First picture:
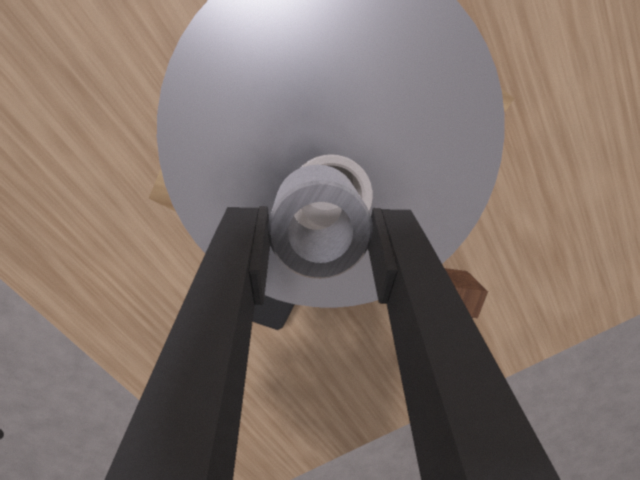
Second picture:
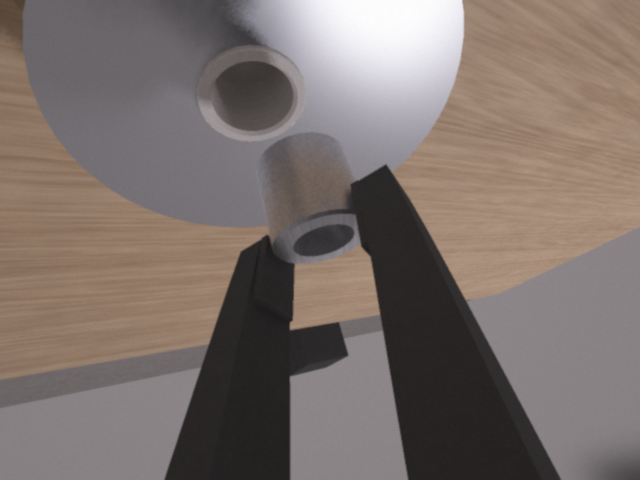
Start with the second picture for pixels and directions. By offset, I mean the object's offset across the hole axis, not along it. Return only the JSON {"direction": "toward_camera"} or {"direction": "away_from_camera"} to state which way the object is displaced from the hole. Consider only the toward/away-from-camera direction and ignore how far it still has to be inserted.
{"direction": "away_from_camera"}
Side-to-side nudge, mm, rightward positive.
-8 mm
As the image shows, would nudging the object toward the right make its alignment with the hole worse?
Yes
